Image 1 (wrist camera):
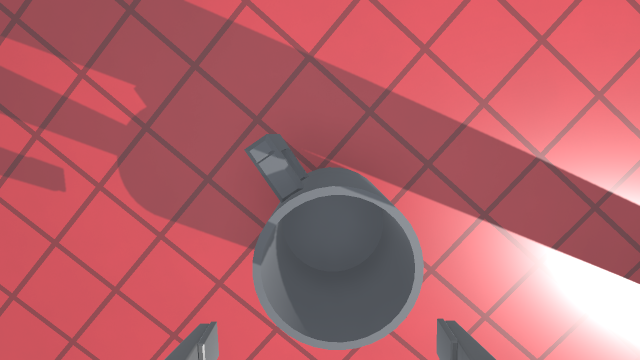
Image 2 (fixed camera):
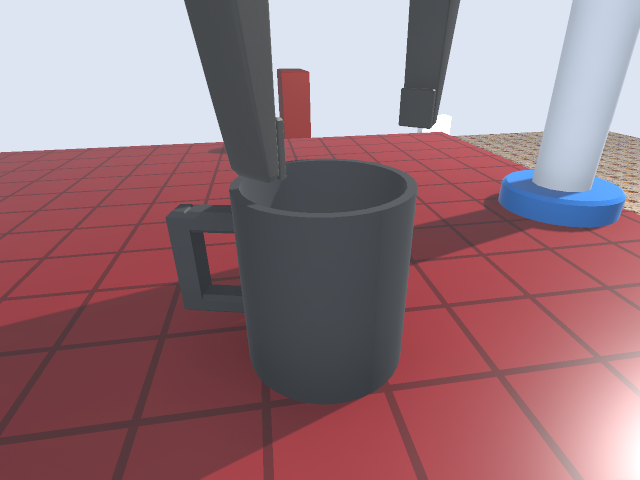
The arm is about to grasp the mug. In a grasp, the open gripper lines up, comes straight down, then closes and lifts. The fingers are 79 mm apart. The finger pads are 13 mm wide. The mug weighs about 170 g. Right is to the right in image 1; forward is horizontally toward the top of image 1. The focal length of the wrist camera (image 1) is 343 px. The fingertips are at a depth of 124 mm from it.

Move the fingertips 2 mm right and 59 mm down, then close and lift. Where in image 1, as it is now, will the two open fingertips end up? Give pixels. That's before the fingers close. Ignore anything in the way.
[255, 273] and [404, 270]

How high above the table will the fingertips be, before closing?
36 mm

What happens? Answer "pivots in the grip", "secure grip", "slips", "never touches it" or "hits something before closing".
secure grip

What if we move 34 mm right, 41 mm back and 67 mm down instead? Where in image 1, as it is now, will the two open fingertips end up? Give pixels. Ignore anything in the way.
[315, 336] and [453, 334]
